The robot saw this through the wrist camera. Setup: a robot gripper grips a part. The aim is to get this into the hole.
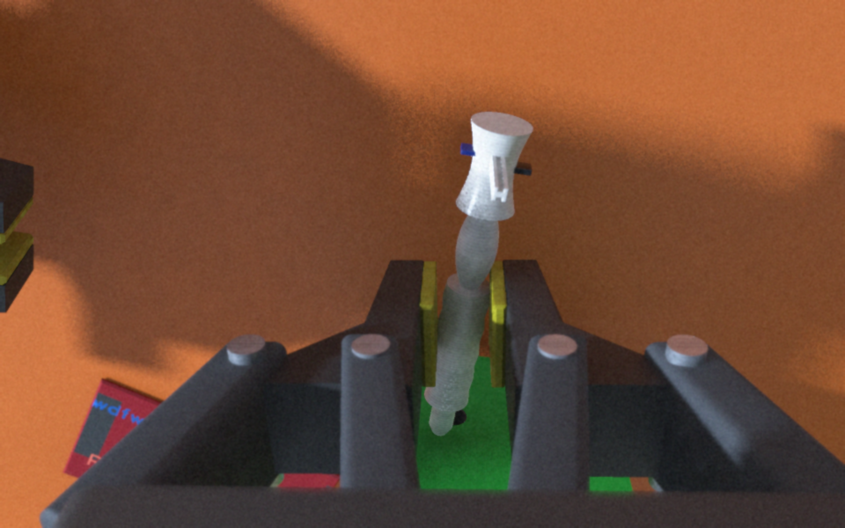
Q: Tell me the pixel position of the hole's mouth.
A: (453, 415)
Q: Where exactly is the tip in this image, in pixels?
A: (439, 430)
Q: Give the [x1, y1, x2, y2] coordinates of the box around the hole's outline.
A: [440, 406, 465, 424]
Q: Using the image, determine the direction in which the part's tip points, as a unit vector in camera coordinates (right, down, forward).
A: [-0.14, 0.85, 0.51]
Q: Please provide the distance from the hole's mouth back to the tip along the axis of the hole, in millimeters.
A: 1.9 mm
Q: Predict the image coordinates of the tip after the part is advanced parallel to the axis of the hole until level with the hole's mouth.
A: (438, 438)
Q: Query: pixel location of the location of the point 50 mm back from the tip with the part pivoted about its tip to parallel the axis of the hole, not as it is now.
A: (478, 166)
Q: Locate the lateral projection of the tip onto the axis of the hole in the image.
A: (454, 407)
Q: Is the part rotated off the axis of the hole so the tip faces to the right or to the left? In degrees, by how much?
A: Left, 2°
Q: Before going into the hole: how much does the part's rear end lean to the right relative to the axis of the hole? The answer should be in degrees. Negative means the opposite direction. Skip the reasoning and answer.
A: 2
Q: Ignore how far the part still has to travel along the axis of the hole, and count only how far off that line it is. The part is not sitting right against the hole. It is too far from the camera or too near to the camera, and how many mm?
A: Too near to the camera, by 6.4 mm.
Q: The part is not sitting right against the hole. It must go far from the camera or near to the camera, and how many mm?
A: Far from the camera, by 6.4 mm.
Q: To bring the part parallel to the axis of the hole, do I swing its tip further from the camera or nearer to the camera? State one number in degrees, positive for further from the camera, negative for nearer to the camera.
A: 1
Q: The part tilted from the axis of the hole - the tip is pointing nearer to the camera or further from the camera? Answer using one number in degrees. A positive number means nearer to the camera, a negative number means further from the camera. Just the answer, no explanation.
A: 1
